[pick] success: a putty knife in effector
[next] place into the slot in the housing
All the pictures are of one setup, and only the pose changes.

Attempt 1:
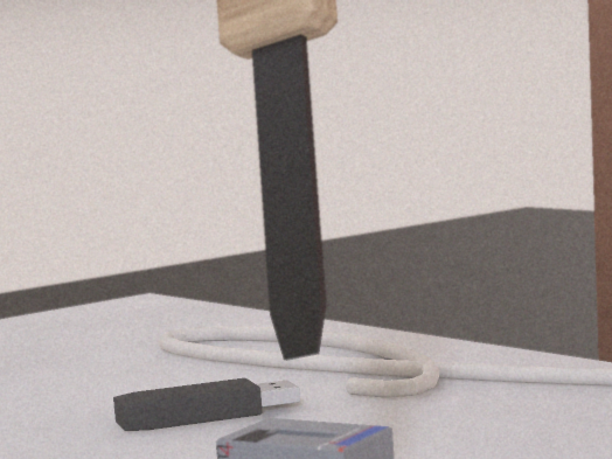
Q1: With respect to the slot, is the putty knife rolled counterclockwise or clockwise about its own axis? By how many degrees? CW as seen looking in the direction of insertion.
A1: 1.8° clockwise
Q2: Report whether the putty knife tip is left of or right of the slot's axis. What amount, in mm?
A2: 0 mm
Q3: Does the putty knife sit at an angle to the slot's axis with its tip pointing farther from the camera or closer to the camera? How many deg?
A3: 21.6° closer
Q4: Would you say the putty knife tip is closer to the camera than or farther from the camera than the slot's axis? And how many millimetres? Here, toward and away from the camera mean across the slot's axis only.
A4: 2 mm farther
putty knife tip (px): (301, 357)
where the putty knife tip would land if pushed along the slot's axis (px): (306, 430)

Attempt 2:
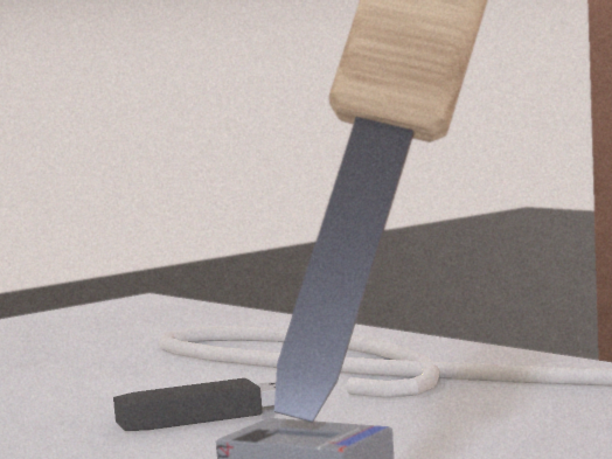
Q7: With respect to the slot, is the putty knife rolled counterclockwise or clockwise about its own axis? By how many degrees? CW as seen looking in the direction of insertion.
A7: 23.1° counterclockwise
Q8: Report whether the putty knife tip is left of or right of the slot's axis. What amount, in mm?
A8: 2 mm left
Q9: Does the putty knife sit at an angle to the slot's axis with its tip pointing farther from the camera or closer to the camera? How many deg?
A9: 28.0° closer
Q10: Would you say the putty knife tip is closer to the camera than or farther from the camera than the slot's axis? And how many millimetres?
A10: 2 mm closer
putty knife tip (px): (293, 416)
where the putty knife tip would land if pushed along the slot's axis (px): (294, 435)

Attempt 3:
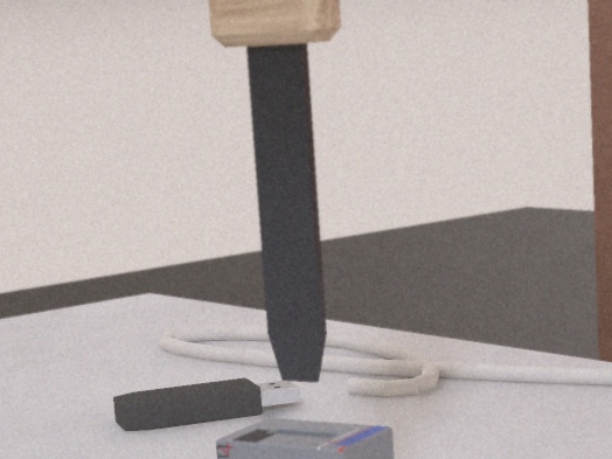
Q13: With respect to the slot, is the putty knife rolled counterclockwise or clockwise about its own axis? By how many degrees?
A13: 0.0°
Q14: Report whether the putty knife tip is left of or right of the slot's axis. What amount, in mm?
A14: 0 mm
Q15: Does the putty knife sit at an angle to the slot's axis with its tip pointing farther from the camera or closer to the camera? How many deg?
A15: 0.0°
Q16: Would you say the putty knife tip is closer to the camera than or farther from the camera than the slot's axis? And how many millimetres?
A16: 0 mm
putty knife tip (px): (300, 381)
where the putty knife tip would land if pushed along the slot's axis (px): (304, 432)
